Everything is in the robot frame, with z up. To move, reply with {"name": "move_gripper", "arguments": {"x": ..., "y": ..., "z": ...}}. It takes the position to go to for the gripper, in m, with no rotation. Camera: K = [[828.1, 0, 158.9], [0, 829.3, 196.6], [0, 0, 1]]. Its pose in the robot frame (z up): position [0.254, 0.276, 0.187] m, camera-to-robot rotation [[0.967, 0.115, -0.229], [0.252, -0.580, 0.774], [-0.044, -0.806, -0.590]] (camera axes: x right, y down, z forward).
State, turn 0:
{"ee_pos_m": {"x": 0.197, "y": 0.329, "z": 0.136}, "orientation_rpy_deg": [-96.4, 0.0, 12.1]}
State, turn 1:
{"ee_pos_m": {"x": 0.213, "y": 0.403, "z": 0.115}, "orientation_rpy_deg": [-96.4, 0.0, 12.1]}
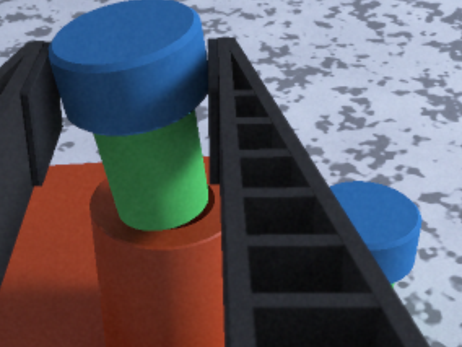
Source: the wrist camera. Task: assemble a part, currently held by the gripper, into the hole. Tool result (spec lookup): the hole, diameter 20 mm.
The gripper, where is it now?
{"x": 0.213, "y": 0.403, "z": 0.115}
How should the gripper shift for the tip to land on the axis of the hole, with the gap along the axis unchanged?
{"name": "move_gripper", "arguments": {"x": 0.212, "y": 0.408, "z": 0.115}}
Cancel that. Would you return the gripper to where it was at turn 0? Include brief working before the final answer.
Now at {"x": 0.213, "y": 0.403, "z": 0.115}
Move by {"x": -0.016, "y": -0.074, "z": 0.021}
x: 0.213 - 0.016 = 0.197
y: 0.403 - 0.074 = 0.329
z: 0.115 + 0.021 = 0.136
Answer: {"name": "move_gripper", "arguments": {"x": 0.197, "y": 0.329, "z": 0.136}}
